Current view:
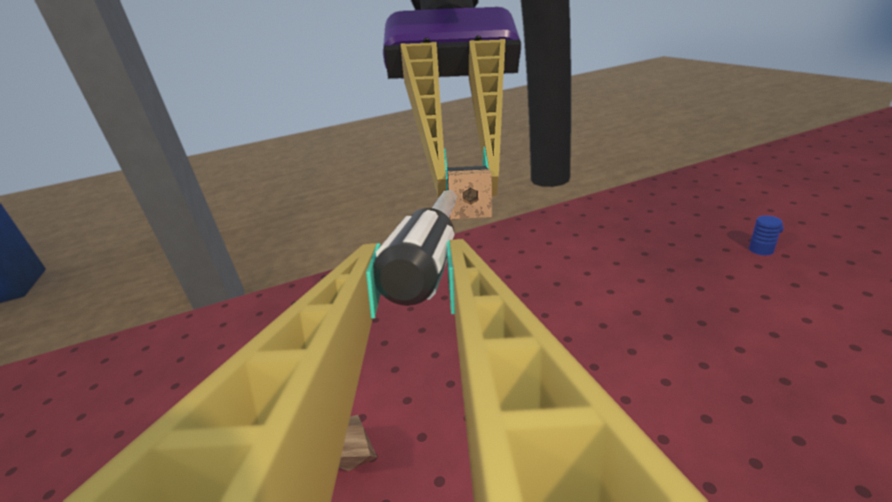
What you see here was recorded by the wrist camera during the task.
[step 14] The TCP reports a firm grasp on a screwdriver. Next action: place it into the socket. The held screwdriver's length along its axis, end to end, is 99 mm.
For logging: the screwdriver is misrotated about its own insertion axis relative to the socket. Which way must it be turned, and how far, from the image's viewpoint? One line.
counterclockwise 22 degrees

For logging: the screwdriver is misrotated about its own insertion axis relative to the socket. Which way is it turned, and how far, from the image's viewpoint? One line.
clockwise 22 degrees

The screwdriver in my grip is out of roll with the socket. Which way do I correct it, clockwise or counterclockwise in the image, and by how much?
Counterclockwise, by 22°.

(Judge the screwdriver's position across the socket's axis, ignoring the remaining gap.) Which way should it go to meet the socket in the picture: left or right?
Right

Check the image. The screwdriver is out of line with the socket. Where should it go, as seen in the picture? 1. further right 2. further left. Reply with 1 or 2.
1

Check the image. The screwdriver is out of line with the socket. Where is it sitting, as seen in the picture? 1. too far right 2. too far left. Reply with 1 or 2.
2

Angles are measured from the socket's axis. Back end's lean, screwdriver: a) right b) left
b

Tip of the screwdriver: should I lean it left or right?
Left.
